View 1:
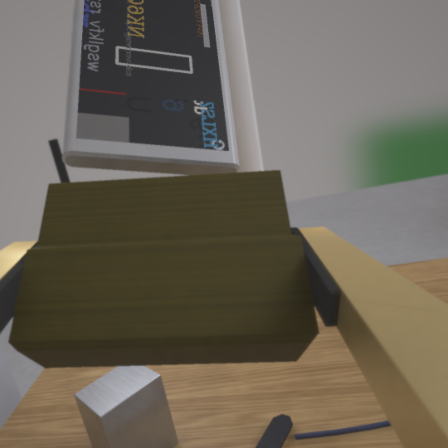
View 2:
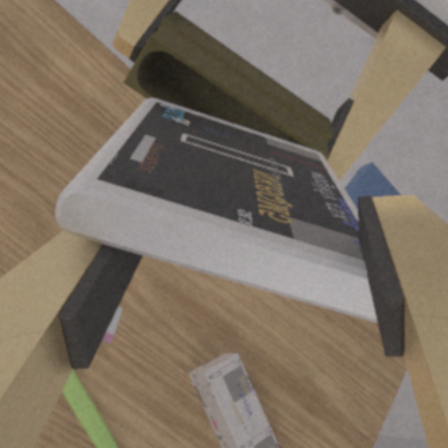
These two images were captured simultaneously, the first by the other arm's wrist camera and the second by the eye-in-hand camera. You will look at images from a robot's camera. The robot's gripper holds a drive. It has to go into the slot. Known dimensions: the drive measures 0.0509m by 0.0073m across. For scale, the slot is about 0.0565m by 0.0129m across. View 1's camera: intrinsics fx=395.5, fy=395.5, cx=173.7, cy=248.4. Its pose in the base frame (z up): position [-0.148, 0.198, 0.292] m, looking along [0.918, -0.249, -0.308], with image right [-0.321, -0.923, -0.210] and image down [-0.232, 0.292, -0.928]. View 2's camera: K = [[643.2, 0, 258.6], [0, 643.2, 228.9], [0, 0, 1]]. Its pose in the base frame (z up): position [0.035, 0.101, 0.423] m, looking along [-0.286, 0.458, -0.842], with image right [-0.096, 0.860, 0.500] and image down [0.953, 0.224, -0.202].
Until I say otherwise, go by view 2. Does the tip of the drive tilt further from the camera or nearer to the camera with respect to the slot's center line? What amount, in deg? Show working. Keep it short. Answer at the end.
If it were straight, the drive would be seen about 17° from end-on
It's seen about 11° from end-on
Its back end leans 17 - 11 = 6° nearer to the camera, so its tip points further from the camera
Answer: Further, 6 degrees
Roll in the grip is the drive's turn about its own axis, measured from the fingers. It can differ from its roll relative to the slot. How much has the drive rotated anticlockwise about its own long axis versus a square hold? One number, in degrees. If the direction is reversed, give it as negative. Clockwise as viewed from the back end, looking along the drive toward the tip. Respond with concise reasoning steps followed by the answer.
Across its tip, its midline runs from [144, 109] to [319, 165]
Square in the fingers, that would run from [142, 145] to [325, 130]
So it's rolled about 23° clockwise
Answer: -23
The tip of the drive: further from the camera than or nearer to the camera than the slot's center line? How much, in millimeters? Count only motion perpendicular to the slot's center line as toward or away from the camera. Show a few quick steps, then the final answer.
View 2: tip at [234, 137], slot at [227, 120]
View 1: tip at [154, 167], slot at [165, 194]
Let g be the gap along the axis, d the offset away from view 2's camera, and s the offset to the right in view 2
s ≈ 3.1 mm
In view 2 it looks 3.6 mm out along the axis: 0.27 g + 0.96 d - 0.03 s = 3.6
In view 1 it looks 7.7 mm out along the axis: 0.8 g - 0.6 d + 0.09 s = 7.7
Solving: g = 10.0 mm, d = 1.0 mm
Answer: Further, 1.0 mm
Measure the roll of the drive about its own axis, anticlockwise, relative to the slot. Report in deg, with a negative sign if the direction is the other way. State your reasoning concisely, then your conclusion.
Across its tip, its midline runs from [144, 109] to [319, 165]
Matched to the slot, that would run from [155, 85] to [308, 186]
So it's rolled about 16° anticlockwise
Answer: 16
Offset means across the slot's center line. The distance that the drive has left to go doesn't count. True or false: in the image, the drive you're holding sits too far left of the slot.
False
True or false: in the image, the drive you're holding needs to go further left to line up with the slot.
True
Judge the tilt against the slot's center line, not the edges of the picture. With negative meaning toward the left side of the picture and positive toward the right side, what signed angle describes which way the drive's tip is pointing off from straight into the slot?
-3°
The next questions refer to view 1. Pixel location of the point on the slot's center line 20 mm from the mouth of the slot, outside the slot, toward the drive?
[165, 140]
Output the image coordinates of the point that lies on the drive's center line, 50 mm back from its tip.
[150, 40]
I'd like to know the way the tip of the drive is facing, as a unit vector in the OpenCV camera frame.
[0.05, 0.92, -0.38]
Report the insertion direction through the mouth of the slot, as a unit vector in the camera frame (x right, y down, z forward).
[0.01, 0.87, -0.49]
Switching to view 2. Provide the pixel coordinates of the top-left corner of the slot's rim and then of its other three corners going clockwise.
[153, 42], [322, 158], [296, 192], [129, 82]
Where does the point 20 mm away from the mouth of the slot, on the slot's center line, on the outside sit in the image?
[220, 140]
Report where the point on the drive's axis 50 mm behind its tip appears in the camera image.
[235, 187]
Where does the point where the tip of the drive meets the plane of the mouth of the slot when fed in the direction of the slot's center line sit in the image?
[237, 127]
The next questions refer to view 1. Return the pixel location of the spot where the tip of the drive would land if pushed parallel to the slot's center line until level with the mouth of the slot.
[153, 195]
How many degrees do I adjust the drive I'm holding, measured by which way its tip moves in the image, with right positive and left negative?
-3°
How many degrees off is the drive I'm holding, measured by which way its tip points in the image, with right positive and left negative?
3°
